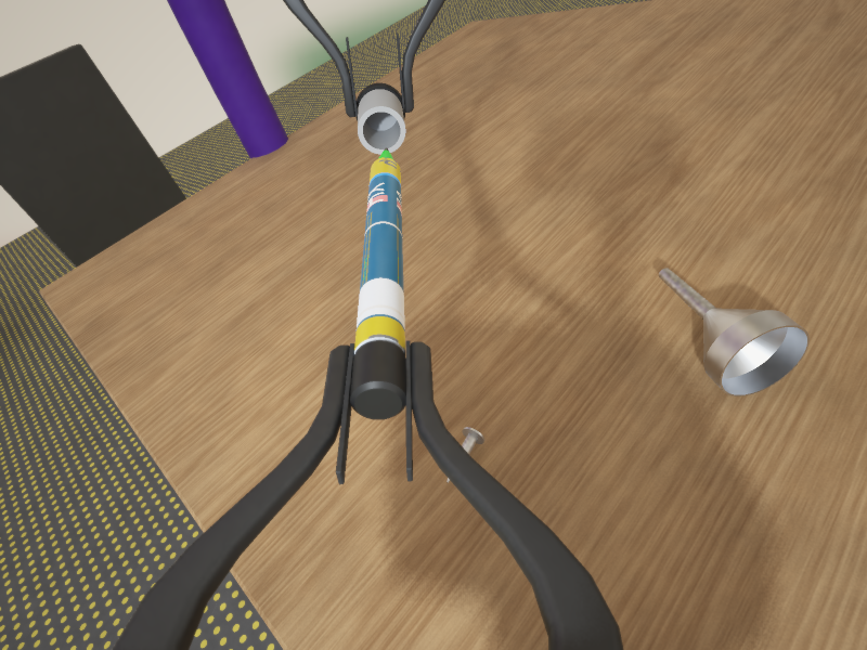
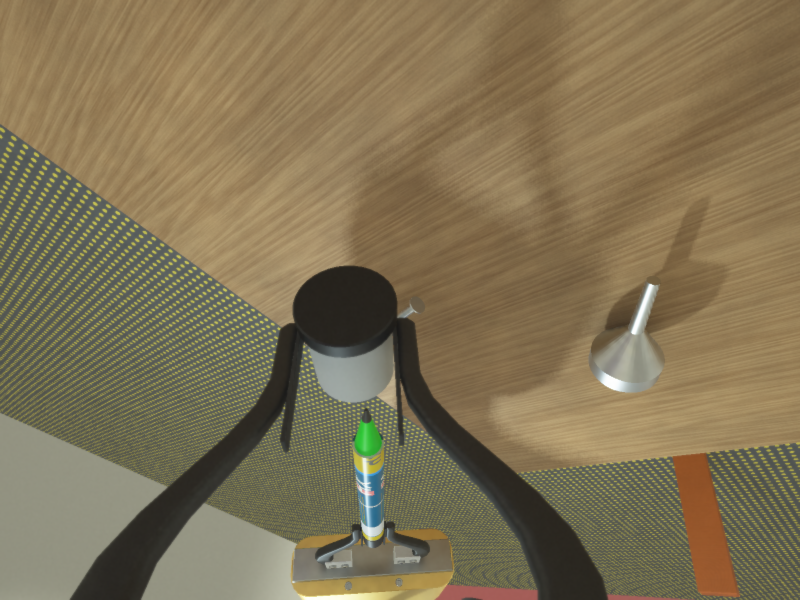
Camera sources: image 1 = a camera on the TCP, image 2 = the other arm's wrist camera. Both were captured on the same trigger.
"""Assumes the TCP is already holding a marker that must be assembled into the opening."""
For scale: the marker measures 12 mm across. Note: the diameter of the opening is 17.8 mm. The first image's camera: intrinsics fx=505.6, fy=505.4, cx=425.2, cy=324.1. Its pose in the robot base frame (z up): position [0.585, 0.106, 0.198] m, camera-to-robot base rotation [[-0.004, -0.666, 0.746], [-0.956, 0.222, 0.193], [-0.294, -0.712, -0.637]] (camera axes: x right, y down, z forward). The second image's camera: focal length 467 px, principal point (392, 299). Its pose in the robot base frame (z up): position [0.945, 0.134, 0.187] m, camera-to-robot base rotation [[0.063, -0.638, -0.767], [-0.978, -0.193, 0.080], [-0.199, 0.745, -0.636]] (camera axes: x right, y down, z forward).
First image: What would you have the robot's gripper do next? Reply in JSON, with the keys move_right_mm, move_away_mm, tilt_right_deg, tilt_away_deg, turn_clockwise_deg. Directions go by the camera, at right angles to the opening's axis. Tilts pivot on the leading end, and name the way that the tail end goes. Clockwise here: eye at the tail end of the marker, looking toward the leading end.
{"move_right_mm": -1.5, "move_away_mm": 1.5, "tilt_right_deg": 2, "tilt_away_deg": 2, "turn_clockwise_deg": 0}

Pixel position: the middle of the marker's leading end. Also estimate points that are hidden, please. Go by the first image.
(386, 148)

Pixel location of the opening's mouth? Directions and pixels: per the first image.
(381, 131)

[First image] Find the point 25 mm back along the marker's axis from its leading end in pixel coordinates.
(385, 171)

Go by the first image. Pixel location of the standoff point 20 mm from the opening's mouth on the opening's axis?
(382, 148)

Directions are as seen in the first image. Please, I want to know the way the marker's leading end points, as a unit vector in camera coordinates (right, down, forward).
[-0.05, -0.63, 0.77]

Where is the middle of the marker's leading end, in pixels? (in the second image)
(366, 409)

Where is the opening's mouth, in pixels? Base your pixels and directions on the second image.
(355, 367)

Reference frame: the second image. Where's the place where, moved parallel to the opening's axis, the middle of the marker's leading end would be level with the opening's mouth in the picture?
(360, 371)

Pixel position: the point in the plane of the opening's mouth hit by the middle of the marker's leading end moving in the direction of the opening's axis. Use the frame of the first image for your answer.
(384, 127)

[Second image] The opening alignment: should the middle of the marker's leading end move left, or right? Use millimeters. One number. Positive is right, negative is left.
-1

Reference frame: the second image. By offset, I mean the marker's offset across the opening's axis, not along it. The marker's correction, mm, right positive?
-1 mm
